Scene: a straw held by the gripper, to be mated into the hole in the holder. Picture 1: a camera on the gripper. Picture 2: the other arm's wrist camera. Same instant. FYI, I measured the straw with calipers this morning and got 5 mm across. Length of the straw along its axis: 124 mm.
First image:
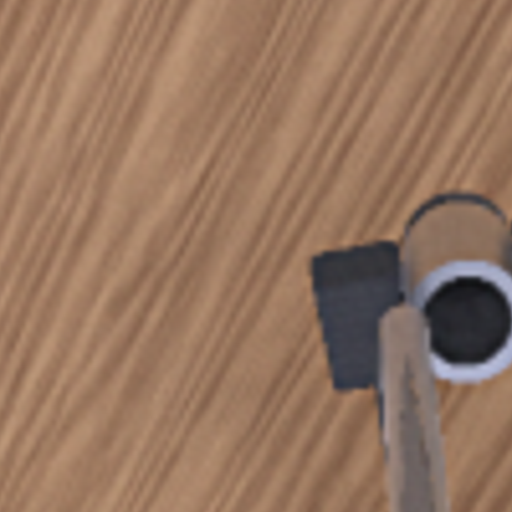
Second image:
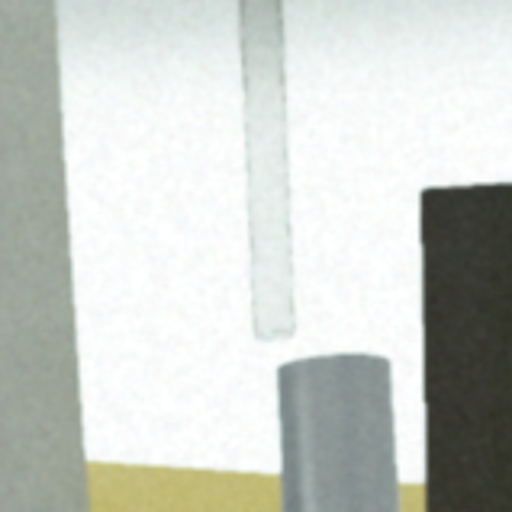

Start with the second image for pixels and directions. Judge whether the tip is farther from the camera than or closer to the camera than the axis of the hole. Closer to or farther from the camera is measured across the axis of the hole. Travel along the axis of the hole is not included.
farther

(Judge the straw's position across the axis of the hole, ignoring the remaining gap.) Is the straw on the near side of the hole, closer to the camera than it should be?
No

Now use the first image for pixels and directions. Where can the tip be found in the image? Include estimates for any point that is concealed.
[404, 329]

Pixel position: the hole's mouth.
[466, 321]

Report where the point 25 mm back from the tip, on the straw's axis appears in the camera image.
[409, 393]

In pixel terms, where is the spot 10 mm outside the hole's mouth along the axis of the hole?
[470, 345]

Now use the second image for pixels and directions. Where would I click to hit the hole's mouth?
[333, 365]

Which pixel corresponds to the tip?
[274, 336]

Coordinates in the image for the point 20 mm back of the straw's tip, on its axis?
[267, 163]

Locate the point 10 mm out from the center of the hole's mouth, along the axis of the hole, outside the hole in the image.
[328, 277]

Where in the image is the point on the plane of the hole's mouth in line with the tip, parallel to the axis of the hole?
[276, 372]

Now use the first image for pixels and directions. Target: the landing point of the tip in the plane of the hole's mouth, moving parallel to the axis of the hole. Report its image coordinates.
[403, 319]
